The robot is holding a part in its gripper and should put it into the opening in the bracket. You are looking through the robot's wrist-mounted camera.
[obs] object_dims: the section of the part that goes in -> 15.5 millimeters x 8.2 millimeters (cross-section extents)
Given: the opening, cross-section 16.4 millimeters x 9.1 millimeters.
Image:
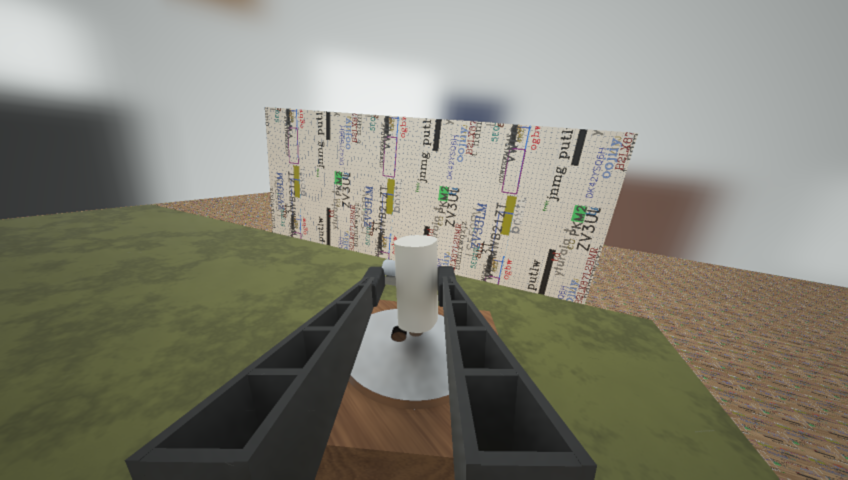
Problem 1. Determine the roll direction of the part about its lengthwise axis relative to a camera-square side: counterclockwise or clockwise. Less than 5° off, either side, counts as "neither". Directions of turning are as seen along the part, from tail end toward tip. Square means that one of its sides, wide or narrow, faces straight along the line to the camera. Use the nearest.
clockwise

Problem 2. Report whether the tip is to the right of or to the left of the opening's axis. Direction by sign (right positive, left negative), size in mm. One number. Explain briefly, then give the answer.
Tip at (418, 329), opening at (399, 333)
Gap along the axis ≈ 3.6 mm
Pushed straight in, it lands at (417, 334)
Its miss has a component of 18.7 px right
Scale that way ≈ 1.68 px/mm
Offset = 18.7 / 1.68 = 11.1 mm
Answer: 11.1

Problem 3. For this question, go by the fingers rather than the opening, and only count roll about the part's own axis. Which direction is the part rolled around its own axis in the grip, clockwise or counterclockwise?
clockwise

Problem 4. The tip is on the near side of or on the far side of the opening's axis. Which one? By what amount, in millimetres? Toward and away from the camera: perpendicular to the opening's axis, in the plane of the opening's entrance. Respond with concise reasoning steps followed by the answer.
Tip at (418, 329), opening at (399, 333)
Gap along the axis ≈ 3.6 mm
Pushed straight in, it lands at (417, 334)
Its miss has a component of 0.1 px to the far side
Scale that way ≈ 1.02 px/mm
Offset = 0.1 / 1.02 = 0.1 mm
Answer: far side, 0.1 mm

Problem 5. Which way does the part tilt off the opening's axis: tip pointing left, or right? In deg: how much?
right, 7°

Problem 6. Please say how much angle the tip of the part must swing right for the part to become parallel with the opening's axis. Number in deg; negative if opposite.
-7

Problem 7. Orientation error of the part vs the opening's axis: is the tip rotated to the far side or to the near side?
near side

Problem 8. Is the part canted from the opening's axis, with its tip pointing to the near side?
yes

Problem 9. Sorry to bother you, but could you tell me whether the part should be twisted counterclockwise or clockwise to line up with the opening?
Counterclockwise

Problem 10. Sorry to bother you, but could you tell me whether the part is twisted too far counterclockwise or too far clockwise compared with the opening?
Clockwise
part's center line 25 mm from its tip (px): (417, 291)
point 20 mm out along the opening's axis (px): (401, 303)
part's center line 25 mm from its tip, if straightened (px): (422, 292)
